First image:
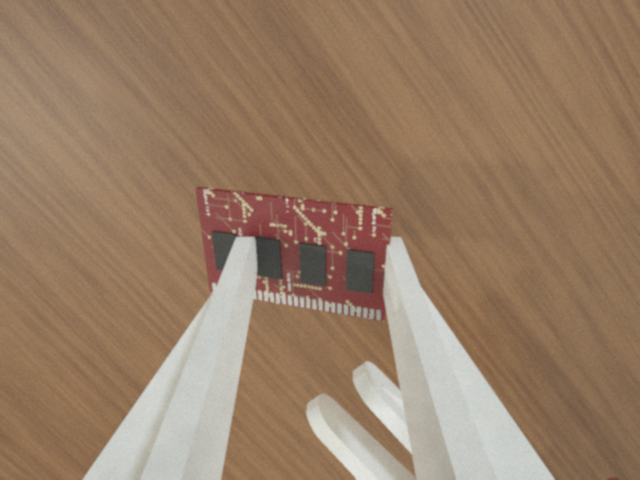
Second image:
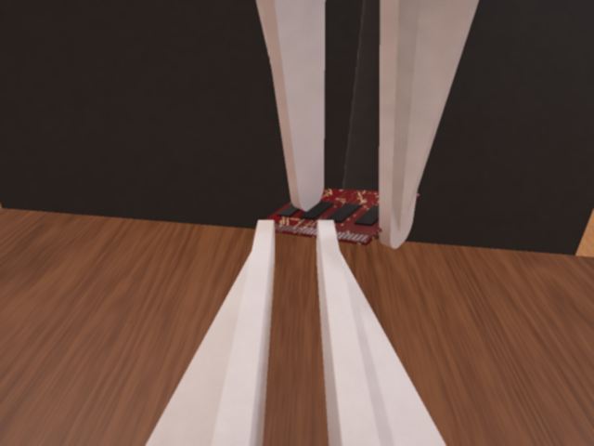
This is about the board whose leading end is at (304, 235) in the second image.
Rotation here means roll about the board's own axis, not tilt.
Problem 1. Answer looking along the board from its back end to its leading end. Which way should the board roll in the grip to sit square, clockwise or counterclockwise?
Counterclockwise
